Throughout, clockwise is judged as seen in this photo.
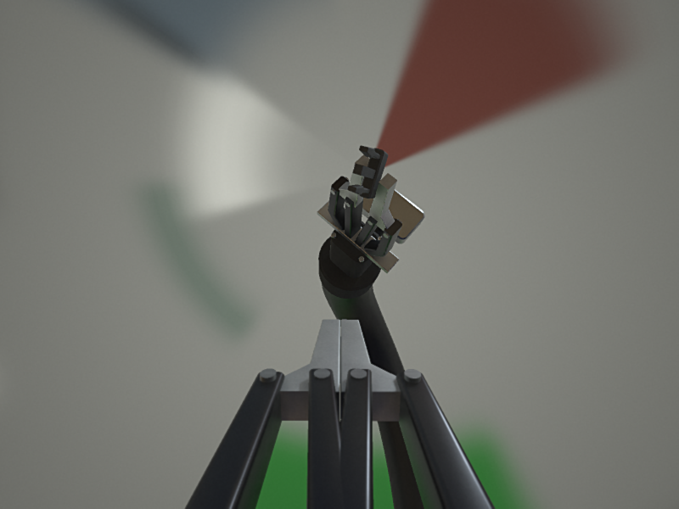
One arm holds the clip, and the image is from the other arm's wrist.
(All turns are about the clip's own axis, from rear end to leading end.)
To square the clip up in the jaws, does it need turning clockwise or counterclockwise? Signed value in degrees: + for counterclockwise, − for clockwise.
-20
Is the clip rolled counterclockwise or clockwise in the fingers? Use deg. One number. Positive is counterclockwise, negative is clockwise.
20
